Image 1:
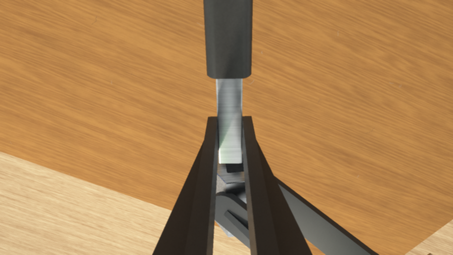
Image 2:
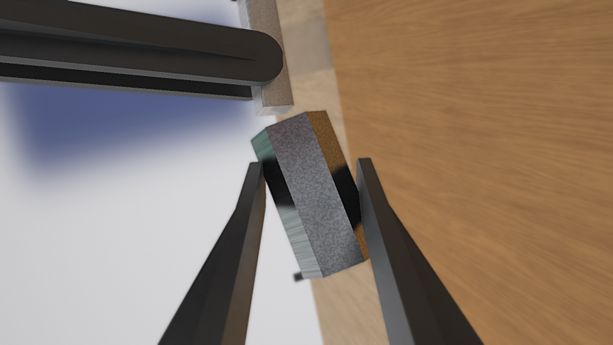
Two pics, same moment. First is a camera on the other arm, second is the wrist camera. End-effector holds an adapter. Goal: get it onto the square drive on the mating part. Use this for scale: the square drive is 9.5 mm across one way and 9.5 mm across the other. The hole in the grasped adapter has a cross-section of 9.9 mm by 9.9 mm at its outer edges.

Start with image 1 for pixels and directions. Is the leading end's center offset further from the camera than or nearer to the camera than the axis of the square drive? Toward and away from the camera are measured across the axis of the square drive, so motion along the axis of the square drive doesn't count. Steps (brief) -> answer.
Image 1: leading end at (237, 163), square drive at (230, 156)
Image 2: leading end at (287, 124), square drive at (274, 110)
Let g be the gap along the axis, d the offset away from image 1's camera, and s the offset to the right in image 1
s ≈ 2.8 mm
In image 1 it looks 2.9 mm out along the axis: 0.81 g - 0.59 d + 0.01 s = 2.9
In image 2 it looks 3.0 mm across the axis (right is positive): 0.95 d + 0.33 s = 3.0
Solving: g = 5.1 mm, d = 2.2 mm
=> Further
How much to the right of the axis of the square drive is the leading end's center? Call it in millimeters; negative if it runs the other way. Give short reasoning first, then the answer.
Leading end at (237, 163), square drive at (230, 156)
Gap along the axis ≈ 5.2 mm
Pushed straight on, it lands at (237, 153)
Its miss has a component of 6.8 px to the right
Scale that way ≈ 2.39 px/mm
Offset = 6.8 / 2.39 = 2.8 mm
=> 2.8
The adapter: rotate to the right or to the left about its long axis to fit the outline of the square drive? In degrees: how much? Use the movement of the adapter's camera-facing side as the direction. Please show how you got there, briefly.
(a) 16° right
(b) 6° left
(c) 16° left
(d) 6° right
Across its leading end, its midline runs from (211, 165) to (262, 160)
Matched to the square drive, that would run from (211, 163) to (262, 162)
So it's rolled about 6° to the right
=> b
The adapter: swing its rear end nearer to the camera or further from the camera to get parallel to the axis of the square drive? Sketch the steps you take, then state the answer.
Leading end at (237, 163)
20 mm back along its center line: (237, 191)
If it were straight, that would be at (237, 198)
The difference has a component of 6.2 px further from the camera
At about 1.48 px/mm, that's 6.2 / 1.48 = 4.2 mm
Its rear end leans asin(4.2 / 20) = 12° that way, so its leading end points nearer to the camera
=> Nearer
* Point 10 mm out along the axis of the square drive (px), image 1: (230, 175)
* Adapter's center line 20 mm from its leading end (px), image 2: (313, 189)
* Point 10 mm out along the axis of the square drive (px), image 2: (280, 144)
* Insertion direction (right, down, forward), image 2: [-0.17, -0.98, 0.13]
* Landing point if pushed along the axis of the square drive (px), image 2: (284, 107)
